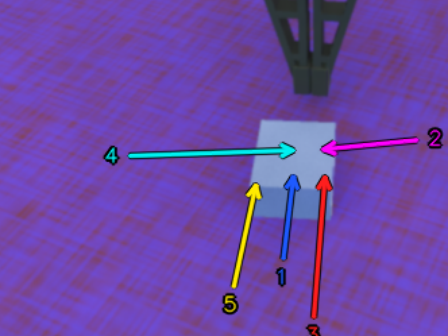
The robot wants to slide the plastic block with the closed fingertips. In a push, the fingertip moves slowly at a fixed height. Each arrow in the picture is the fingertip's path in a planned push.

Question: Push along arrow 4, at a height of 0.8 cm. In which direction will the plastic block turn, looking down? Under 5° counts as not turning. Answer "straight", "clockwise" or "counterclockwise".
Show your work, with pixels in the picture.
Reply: The push goes from (130, 155) to (292, 150).
In the picture, it goes mostly right.
The center of mass is at (295, 168).
The push's line passes above the center of mass.
Pushing right, above the center of mass, turns it clockwise.
Answer: clockwise
